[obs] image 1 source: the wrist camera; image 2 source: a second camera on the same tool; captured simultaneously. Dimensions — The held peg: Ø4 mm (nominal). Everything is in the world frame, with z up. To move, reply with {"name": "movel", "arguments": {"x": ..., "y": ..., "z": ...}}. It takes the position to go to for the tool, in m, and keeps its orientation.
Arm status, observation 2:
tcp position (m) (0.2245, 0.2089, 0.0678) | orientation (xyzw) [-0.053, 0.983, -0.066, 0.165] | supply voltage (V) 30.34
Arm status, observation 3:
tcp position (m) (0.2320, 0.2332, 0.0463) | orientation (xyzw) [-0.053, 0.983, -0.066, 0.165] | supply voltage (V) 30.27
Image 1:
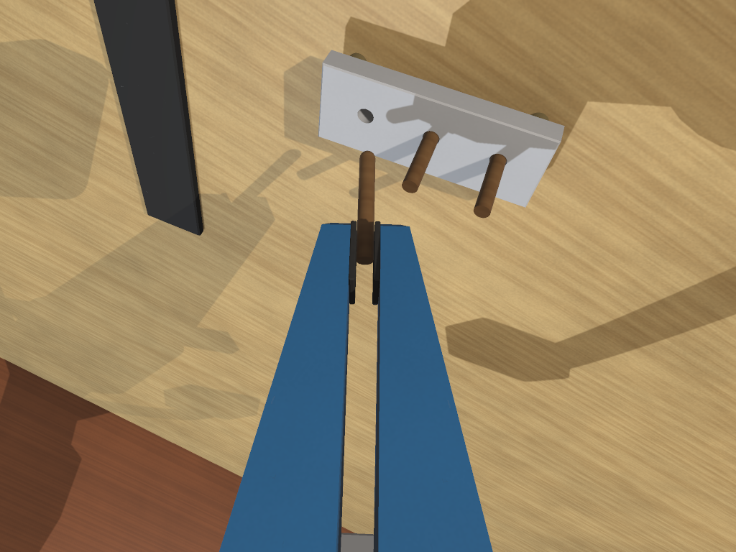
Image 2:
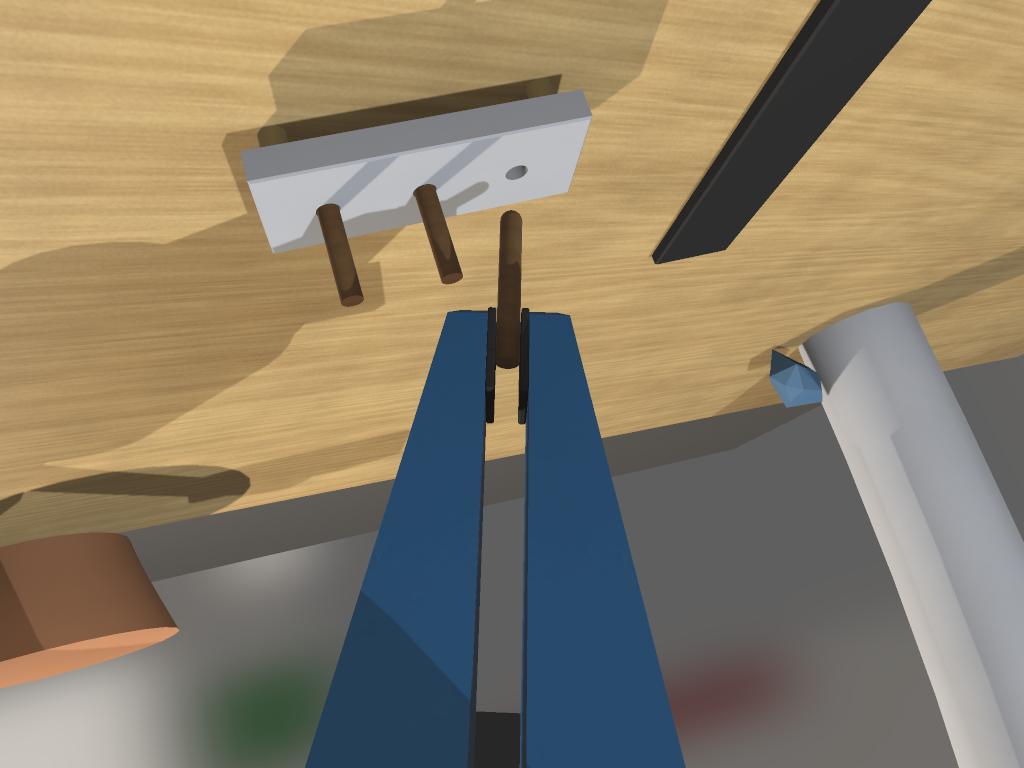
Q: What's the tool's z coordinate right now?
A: 0.0463 m
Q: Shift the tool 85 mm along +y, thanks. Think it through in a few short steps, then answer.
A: Now at (0.2320, 0.2332, 0.0463)
Move by (0.0000, 0.0850, 0.0000)
x: 0.2320 + 0.0000 = 0.2320
y: 0.2332 + 0.0850 = 0.3182
z: 0.0463 + 0.0000 = 0.0463
So: {"name": "movel", "arguments": {"x": 0.2320, "y": 0.3182, "z": 0.0463}}
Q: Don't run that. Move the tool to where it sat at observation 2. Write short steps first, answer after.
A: Now at (0.2320, 0.2332, 0.0463)
Move by (-0.0075, -0.0243, 0.0215)
x: 0.2320 - 0.0075 = 0.2245
y: 0.2332 - 0.0243 = 0.2089
z: 0.0463 + 0.0215 = 0.0678
So: {"name": "movel", "arguments": {"x": 0.2245, "y": 0.2089, "z": 0.0678}}
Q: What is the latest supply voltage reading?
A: 30.27 V
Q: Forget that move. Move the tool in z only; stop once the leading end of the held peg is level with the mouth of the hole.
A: {"name": "movel", "arguments": {"x": 0.2320, "y": 0.2332, "z": 0.0367}}
